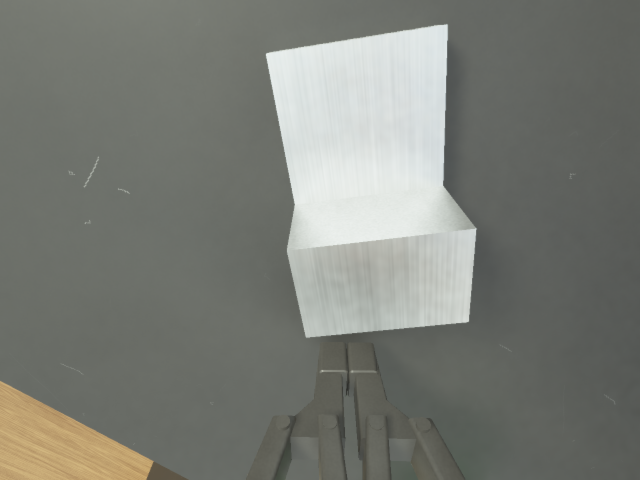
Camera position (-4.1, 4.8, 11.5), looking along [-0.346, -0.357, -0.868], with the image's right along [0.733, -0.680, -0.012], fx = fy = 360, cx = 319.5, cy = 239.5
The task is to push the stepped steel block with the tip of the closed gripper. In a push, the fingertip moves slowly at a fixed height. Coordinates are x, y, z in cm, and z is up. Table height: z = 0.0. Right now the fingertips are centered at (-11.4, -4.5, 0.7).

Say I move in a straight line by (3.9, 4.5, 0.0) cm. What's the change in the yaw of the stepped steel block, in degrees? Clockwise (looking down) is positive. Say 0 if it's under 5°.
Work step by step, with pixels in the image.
The push goes from (346, 354) to (345, 230).
In the image, it goes mostly up.
The center of mass is at (370, 216). Projected to the push's height, it's at (367, 205).
The push's line passes left of the center of mass.
Pushing up, left of the center of mass, turns it clockwise.
Answer: 9
